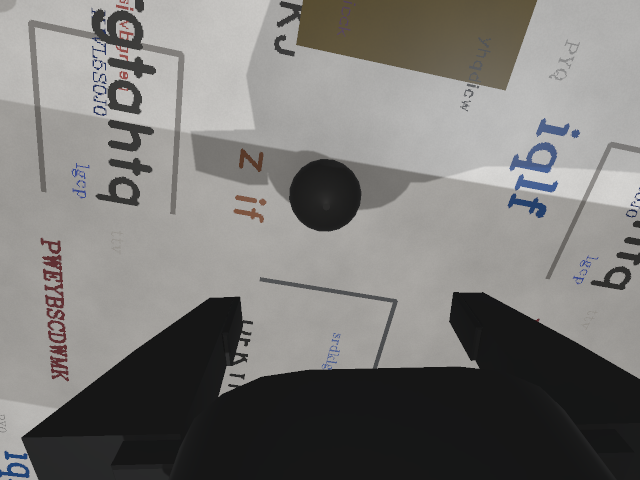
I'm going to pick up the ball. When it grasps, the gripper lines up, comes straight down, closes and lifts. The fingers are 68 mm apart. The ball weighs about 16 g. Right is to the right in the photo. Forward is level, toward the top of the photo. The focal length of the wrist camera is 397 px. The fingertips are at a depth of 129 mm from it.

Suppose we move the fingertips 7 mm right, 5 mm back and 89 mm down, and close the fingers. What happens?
A finger catches its edge, and pushes it aside.

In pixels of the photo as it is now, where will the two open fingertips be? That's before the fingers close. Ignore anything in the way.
(281, 227) and (408, 224)

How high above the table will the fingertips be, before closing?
17 mm

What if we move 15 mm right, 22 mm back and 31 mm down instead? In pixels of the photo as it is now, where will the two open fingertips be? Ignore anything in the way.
(292, 313) and (454, 310)

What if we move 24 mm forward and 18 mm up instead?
(223, 269) and (484, 265)
